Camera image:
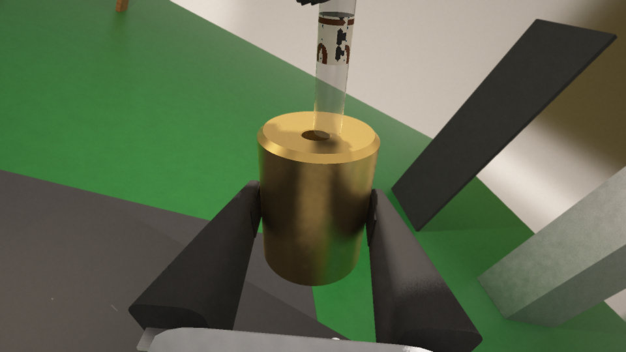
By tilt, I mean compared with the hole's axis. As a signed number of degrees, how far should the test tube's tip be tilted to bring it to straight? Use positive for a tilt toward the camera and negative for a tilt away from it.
+7°

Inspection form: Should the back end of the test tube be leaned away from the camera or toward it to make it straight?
The back end should be leaned 7° away from the camera.

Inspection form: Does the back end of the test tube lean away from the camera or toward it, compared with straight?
The back end leans 7° toward the camera.

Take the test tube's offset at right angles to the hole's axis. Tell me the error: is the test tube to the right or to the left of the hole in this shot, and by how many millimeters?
To the right, 4.1 millimeters

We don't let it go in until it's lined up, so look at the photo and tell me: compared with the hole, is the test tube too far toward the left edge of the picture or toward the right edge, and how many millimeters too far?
Toward the right edge, 4.1 mm
